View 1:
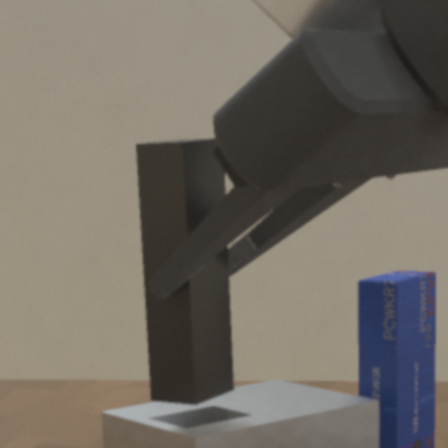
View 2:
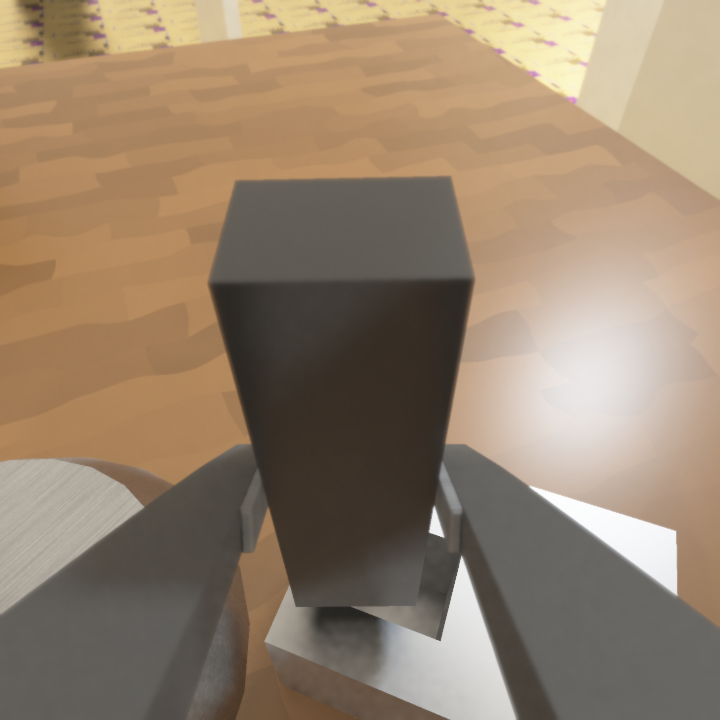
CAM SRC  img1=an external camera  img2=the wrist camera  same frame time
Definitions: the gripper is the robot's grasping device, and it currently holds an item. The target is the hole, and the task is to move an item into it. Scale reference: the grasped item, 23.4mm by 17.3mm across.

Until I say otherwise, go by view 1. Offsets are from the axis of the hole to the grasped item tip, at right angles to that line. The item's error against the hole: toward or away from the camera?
Toward
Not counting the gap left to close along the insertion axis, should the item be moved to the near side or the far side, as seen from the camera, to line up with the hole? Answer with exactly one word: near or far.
far
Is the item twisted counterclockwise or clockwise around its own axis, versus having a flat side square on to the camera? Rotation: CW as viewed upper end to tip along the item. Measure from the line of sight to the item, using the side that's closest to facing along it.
Clockwise
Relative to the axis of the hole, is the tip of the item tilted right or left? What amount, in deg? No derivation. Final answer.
1° right
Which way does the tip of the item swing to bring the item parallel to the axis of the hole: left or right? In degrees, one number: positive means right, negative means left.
-1
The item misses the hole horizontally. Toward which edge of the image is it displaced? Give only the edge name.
left
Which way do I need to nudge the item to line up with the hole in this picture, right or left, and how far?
Right, 2 mm
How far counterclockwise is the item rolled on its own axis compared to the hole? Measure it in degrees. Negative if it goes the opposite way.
21
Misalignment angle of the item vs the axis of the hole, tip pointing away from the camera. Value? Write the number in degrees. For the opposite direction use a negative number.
1
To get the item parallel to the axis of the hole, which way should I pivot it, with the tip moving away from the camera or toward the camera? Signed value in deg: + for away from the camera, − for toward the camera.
-1
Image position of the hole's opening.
(200, 416)
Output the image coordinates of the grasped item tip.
(192, 395)
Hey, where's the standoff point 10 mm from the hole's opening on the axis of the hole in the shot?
(199, 387)
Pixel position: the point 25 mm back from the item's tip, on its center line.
(189, 319)
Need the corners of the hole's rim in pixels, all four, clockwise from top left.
(147, 418), (213, 405), (253, 415), (185, 428)
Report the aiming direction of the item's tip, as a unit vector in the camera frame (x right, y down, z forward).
[0.06, 0.97, 0.25]
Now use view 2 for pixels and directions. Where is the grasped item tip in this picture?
(355, 562)
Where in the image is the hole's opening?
(391, 567)
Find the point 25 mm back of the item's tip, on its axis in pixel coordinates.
(353, 503)
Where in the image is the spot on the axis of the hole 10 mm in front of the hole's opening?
(393, 548)
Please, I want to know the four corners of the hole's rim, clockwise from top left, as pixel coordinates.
(349, 505), (464, 544), (440, 641), (313, 592)
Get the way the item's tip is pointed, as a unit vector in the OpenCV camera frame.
[0.02, 0.68, 0.74]
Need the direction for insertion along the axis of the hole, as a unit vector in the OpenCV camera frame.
[0.00, 0.68, 0.74]
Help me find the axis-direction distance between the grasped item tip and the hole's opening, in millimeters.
9
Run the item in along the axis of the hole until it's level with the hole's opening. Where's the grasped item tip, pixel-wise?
(355, 579)
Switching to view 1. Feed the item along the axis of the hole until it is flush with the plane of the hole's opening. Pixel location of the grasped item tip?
(193, 422)
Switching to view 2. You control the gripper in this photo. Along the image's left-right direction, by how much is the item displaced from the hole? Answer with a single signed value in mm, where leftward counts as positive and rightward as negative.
+8 mm
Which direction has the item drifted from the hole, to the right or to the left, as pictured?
It has drifted to the left.
